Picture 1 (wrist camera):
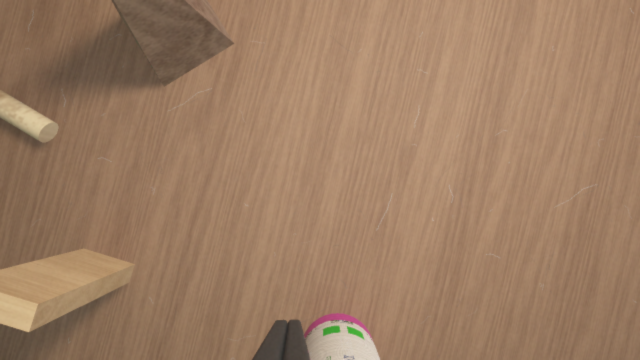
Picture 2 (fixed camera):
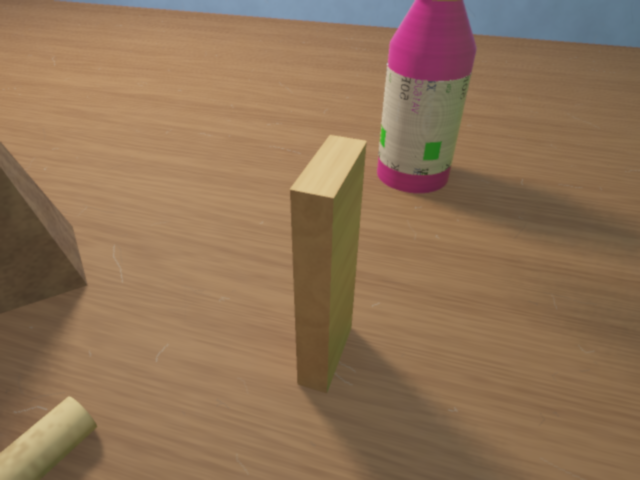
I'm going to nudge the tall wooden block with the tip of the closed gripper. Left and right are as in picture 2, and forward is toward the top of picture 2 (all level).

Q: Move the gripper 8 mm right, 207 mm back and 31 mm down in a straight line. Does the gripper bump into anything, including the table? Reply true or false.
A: false
